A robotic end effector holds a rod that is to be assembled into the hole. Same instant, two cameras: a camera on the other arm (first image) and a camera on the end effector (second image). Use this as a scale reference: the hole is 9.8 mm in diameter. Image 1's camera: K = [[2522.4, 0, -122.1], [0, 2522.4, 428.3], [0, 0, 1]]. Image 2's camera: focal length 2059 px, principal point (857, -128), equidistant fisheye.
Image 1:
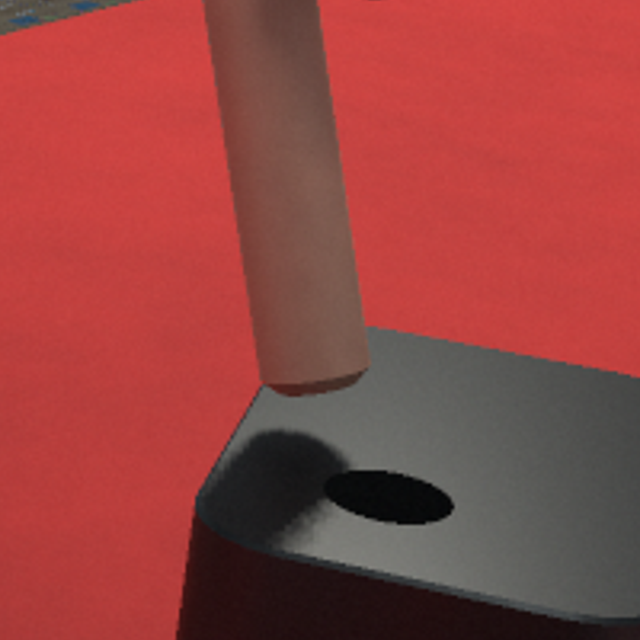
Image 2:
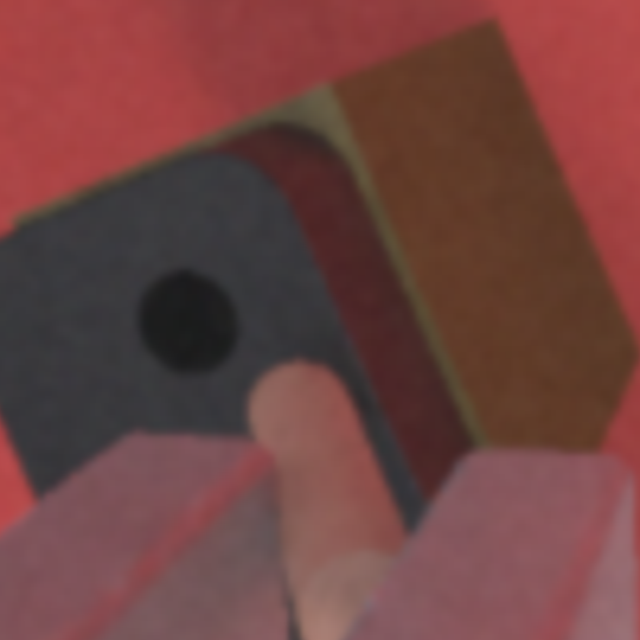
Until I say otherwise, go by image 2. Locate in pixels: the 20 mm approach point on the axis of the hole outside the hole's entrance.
(111, 374)

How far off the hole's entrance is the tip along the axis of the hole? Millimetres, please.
3.6 mm

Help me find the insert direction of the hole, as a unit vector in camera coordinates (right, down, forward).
[0.00, 0.00, 1.00]

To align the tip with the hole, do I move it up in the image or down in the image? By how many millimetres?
6.3 mm up

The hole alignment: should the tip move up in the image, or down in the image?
Up

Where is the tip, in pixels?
(298, 407)

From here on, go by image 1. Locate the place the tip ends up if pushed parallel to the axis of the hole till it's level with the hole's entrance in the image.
(310, 429)

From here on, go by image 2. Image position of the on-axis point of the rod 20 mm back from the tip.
(319, 472)

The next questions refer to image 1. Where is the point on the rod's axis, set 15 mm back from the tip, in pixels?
(289, 201)

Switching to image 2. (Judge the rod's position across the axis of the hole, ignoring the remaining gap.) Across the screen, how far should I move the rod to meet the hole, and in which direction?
11.1 mm to the left

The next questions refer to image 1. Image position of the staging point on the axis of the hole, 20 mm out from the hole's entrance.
(432, 246)

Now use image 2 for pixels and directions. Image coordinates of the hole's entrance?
(187, 323)

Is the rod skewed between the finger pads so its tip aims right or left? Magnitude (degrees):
20° left

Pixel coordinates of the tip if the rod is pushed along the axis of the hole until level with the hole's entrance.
(309, 397)

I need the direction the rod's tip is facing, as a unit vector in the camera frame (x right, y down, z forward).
[-0.34, 0.00, 0.94]

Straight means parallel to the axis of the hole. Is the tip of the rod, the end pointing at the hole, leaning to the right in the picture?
No

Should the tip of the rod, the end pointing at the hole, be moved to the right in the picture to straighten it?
Yes

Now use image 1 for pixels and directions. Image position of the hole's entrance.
(388, 496)

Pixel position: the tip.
(317, 387)

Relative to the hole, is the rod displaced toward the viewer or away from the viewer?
Away from the viewer

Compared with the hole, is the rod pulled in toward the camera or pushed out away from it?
Pushed out
